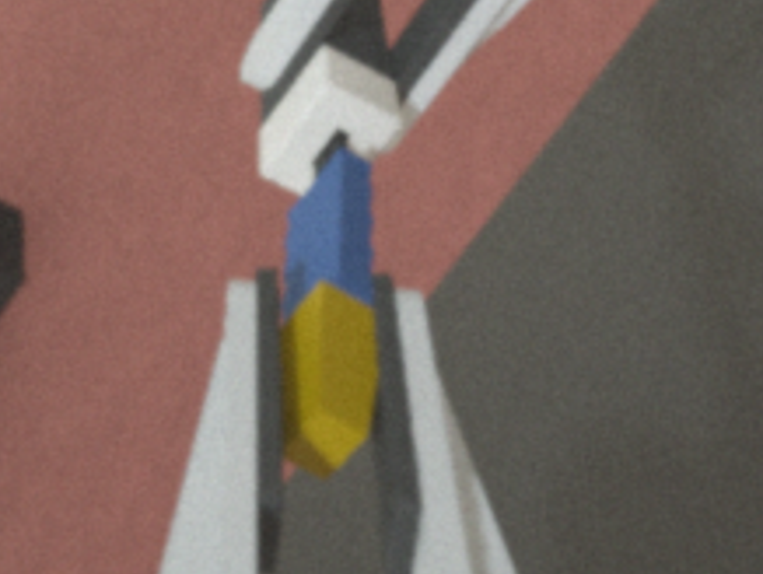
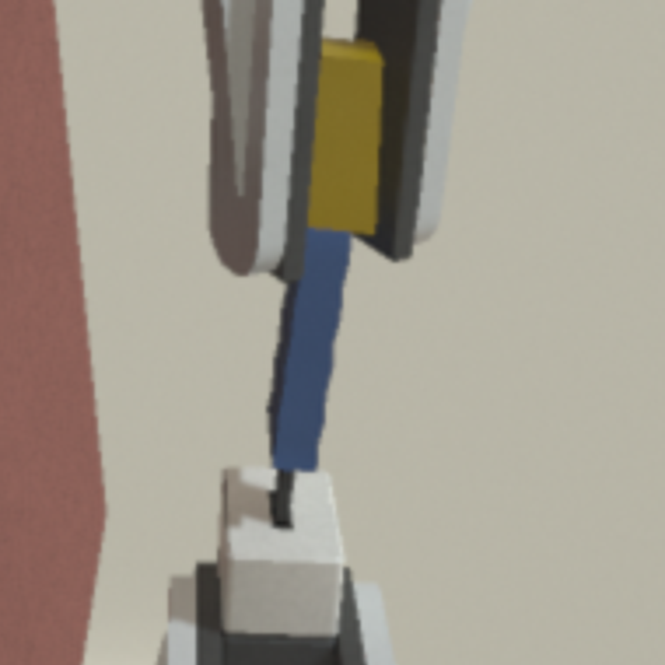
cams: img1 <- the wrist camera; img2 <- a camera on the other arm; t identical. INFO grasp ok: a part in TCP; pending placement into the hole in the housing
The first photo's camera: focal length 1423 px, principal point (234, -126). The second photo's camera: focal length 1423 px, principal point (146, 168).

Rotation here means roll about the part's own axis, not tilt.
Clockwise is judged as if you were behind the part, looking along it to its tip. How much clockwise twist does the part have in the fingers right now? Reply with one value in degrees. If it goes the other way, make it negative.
29
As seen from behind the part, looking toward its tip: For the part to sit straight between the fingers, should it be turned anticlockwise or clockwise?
anticlockwise
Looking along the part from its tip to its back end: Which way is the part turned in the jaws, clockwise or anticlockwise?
anticlockwise
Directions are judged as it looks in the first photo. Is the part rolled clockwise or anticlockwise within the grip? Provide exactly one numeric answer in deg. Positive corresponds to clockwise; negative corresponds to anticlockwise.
29
